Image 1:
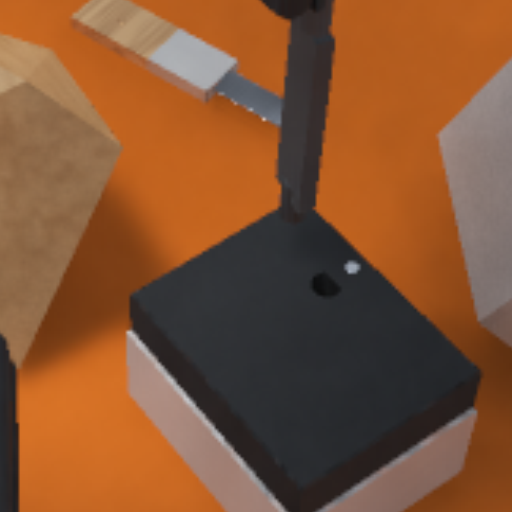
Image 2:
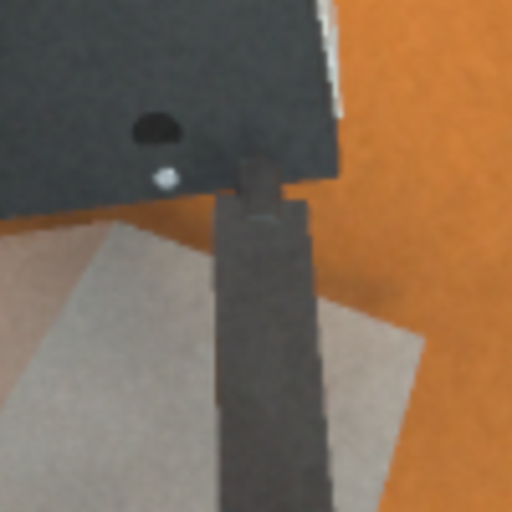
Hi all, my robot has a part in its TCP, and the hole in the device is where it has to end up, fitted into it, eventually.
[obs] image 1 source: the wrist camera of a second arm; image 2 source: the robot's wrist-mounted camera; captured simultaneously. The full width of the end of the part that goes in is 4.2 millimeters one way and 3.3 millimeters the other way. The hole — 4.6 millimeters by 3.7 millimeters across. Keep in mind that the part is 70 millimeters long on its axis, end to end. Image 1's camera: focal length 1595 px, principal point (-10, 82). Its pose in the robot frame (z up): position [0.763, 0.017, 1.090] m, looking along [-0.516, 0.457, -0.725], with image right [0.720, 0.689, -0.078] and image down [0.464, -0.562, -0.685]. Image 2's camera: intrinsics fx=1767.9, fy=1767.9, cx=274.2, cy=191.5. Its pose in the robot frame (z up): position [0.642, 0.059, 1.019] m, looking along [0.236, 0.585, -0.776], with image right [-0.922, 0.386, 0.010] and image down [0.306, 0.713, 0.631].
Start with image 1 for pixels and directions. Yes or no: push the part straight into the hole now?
No. Swing the part's back end 3 degrees to the near side, pivoting on its tip. Twist it 16 degrees counterclockwise, as seen from its back end. Move the part 6.1 mm right and 7.0 mm to the near side. Then push it straight in.
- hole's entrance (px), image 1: (326, 284)
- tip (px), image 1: (292, 213)
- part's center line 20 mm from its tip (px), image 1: (302, 121)
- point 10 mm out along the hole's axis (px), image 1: (331, 244)
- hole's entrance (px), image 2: (156, 132)
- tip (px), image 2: (258, 174)
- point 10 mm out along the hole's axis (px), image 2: (151, 201)
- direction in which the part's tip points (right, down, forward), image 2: [-0.04, -0.66, 0.75]
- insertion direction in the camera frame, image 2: [-0.01, -0.63, 0.78]
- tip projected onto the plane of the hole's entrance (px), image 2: (257, 125)
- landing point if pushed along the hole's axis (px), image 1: (289, 243)
